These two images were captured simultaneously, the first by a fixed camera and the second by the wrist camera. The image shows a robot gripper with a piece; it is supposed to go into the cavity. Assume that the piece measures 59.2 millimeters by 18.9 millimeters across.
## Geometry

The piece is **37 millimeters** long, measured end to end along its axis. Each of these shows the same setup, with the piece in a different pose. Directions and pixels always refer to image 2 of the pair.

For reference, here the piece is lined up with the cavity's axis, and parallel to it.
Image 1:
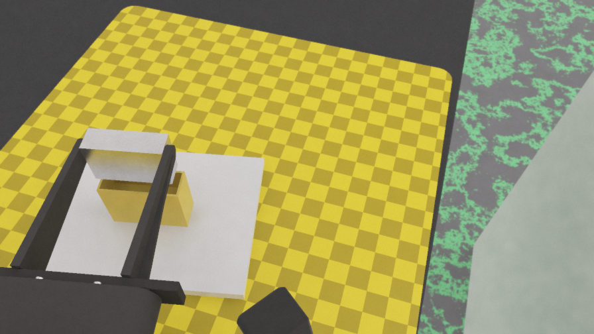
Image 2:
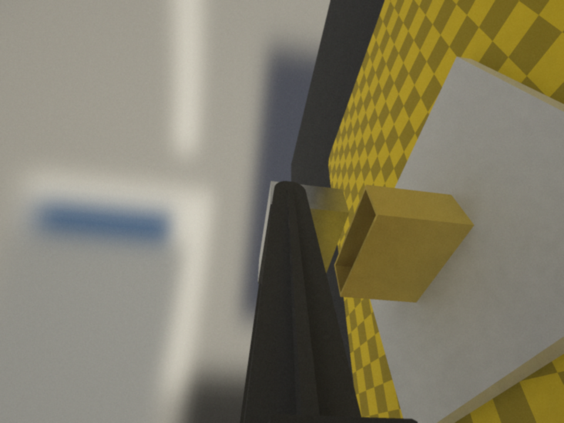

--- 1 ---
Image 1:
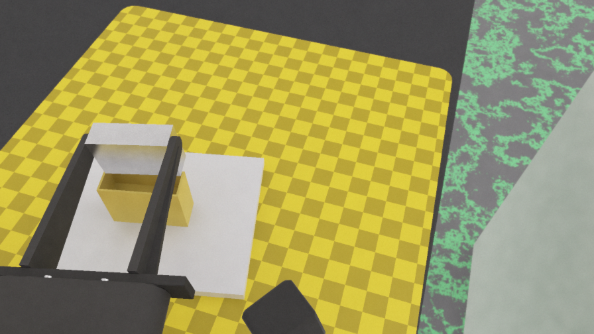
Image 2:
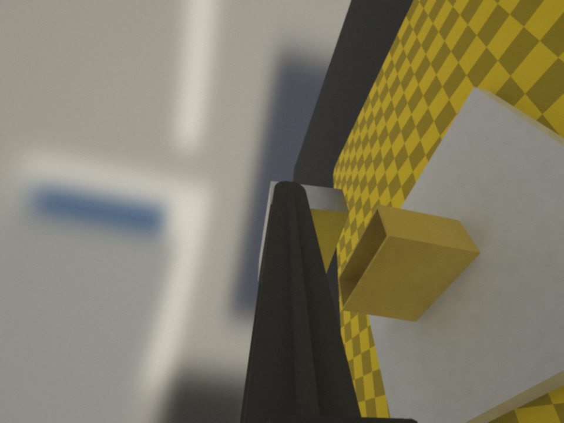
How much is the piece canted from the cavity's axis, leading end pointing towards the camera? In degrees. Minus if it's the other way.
1
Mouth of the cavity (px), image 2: [359, 260]
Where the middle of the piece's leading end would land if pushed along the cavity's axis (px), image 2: [363, 248]
